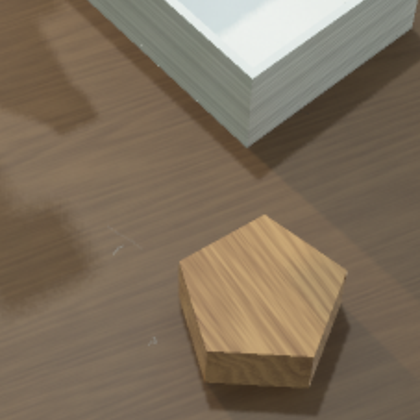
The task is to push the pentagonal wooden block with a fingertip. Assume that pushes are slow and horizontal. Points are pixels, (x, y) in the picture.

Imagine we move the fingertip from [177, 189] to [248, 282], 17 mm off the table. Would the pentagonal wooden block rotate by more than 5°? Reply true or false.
false
